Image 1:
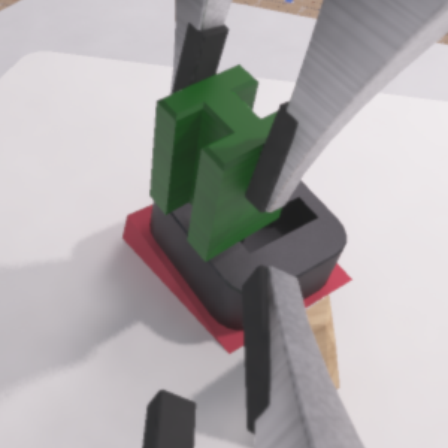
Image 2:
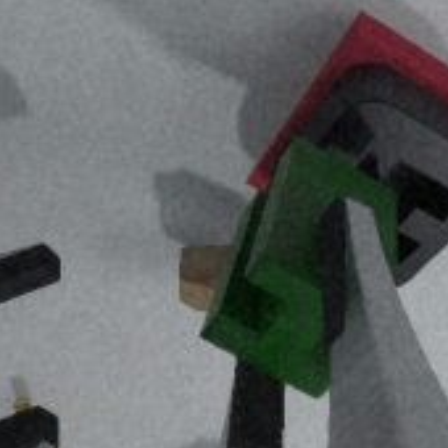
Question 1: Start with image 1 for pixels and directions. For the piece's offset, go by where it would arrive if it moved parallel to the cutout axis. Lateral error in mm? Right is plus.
-13.2 mm

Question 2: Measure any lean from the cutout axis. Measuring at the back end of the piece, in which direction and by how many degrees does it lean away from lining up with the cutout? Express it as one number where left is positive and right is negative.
+2°

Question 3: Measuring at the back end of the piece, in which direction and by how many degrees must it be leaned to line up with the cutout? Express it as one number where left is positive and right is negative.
-2°

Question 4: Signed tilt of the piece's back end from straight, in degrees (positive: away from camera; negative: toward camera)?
-3°

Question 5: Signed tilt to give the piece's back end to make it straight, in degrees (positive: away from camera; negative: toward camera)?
+3°

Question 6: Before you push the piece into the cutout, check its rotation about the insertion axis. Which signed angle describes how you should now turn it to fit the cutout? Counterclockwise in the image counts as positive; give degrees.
-3°

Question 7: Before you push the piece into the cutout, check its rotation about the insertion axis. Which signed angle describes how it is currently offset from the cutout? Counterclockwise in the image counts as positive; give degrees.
+3°

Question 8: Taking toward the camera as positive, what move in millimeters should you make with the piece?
-17.7 mm

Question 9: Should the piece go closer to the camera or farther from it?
Farther

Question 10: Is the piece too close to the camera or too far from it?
Too close
